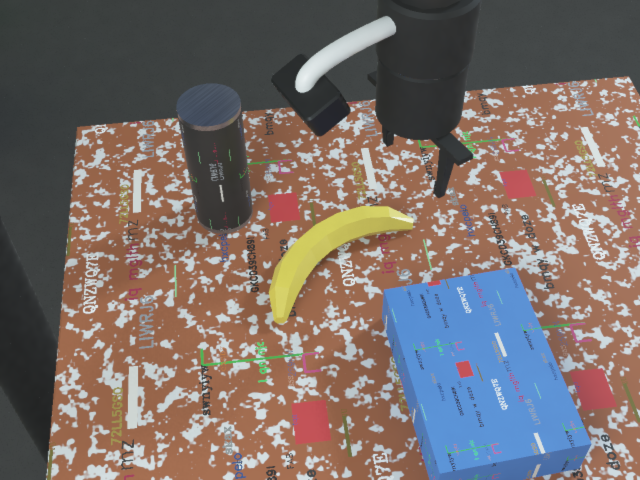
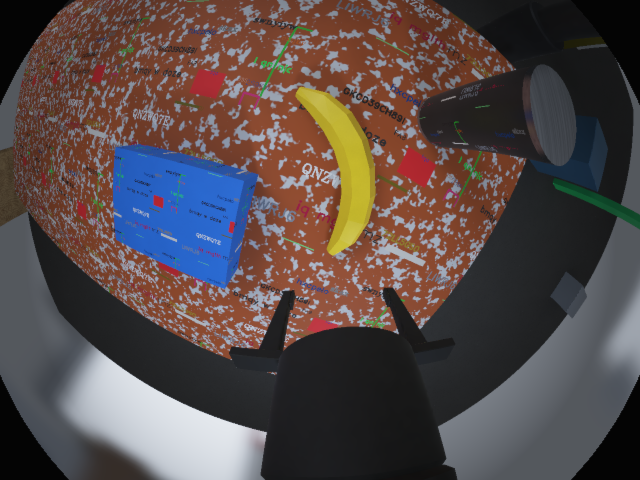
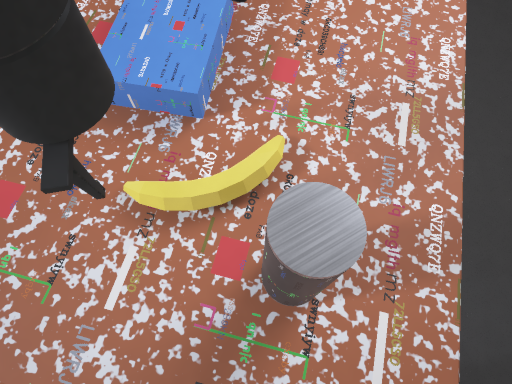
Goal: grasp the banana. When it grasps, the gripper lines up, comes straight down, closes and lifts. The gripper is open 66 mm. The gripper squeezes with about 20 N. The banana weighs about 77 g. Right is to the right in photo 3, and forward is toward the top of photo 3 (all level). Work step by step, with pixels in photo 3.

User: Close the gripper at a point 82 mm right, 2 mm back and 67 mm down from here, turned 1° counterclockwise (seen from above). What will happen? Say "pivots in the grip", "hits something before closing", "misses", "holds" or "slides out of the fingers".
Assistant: Open fingertips: [210, 159] and [220, 222]
Their height above the table: 9 mm
Way in: clear.
The fingers overlap it by 18 mm from their tips.
Width at the pads: 31 mm
Once gripped, the pads press on it about 10° from head-on.
Weight: about 77 g
Center of mass: [213, 182], 8 mm horizontally from the middle of where it's gripped
The pads can hold that.
Answer: holds
